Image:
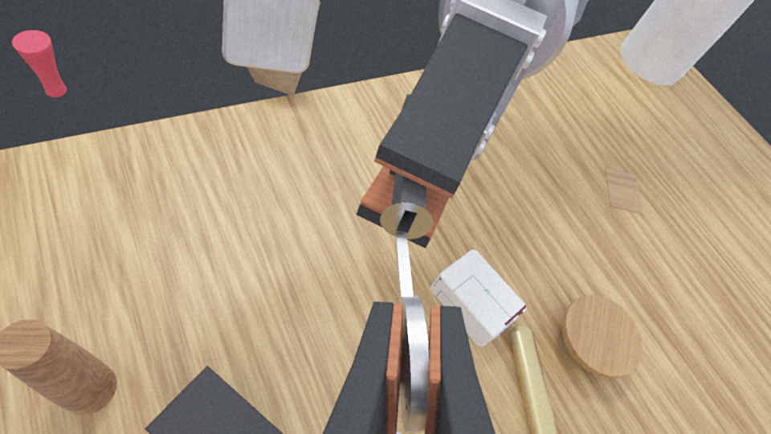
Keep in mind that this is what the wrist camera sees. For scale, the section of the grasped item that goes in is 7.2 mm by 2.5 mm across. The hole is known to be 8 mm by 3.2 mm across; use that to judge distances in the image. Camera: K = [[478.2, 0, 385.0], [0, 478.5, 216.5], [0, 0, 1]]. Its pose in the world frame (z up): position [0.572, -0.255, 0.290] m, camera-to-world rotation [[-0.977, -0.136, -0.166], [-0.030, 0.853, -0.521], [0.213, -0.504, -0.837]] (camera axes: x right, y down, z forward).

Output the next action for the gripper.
Swing the grasped item's back end 8 deg left, pivoting on its tip. Turn it 12 deg clockwise, as seen from its back end. Shift the grasped item 1.4 mm right and 5.8 mm to the near side. Then push it straight in.
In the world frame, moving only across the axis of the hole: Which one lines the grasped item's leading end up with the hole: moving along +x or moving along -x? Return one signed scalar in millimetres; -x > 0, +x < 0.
0.3
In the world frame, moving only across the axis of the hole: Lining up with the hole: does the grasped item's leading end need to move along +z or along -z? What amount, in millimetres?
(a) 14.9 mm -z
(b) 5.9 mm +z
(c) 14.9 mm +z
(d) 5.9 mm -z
b
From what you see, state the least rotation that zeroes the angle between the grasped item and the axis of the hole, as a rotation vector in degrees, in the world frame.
[0, 2, -8]
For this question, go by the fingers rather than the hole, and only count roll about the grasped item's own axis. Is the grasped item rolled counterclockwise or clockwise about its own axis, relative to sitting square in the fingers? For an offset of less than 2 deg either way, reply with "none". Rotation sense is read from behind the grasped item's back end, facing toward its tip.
clockwise
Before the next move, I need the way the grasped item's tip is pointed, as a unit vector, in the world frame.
[0.04, -0.98, -0.19]
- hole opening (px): [406, 221]
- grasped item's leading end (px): [399, 237]
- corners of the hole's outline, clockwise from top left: [405, 209], [417, 212], [408, 233], [396, 230]
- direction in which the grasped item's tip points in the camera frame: [-0.05, -0.75, 0.66]
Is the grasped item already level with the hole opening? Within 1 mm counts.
yes
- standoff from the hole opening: 0.3 mm
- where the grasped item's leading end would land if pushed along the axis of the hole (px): [399, 236]
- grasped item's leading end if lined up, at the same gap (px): [406, 222]
